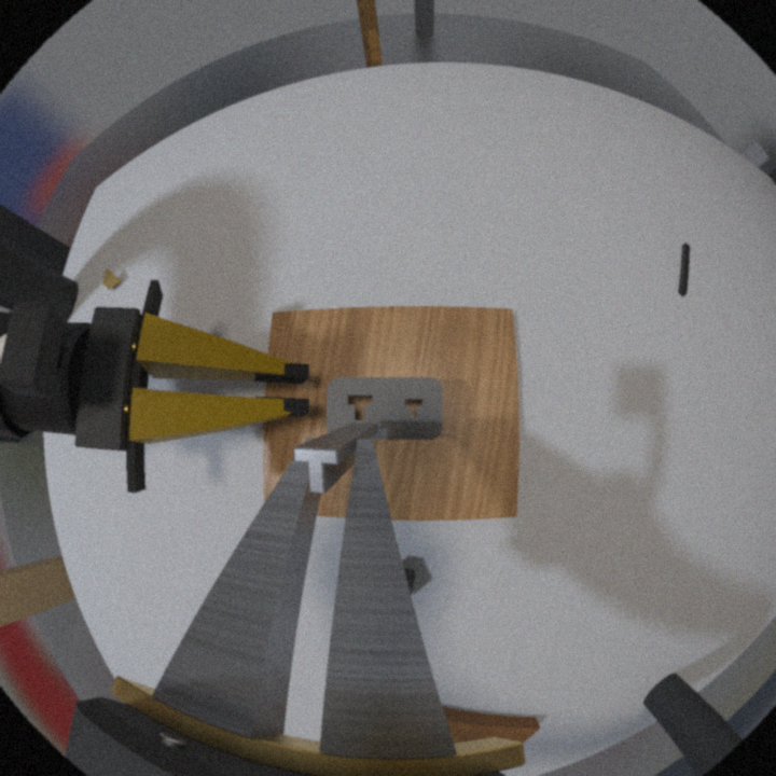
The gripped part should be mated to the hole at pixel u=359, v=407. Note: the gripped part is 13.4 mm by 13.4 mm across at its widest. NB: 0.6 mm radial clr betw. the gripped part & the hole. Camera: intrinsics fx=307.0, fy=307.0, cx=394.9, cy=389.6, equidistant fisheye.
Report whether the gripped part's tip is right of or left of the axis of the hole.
right
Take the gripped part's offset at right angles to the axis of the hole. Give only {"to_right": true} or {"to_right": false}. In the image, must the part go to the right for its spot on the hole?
{"to_right": false}
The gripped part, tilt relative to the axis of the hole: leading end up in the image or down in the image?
up
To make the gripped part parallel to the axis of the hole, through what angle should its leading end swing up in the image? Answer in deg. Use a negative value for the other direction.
-7.1
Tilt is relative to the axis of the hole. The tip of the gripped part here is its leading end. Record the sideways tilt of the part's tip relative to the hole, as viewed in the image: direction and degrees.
Right, 2.1°
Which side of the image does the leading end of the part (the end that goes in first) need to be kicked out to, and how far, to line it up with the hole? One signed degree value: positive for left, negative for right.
2.1°
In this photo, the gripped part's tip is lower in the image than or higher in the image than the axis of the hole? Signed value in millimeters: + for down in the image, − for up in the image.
16
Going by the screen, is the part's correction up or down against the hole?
The correction is up on the screen.
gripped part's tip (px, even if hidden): [365, 435]
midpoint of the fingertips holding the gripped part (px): [342, 451]
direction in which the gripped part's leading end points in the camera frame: [0.09, 0.01, 1.00]
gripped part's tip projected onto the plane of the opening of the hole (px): [369, 435]
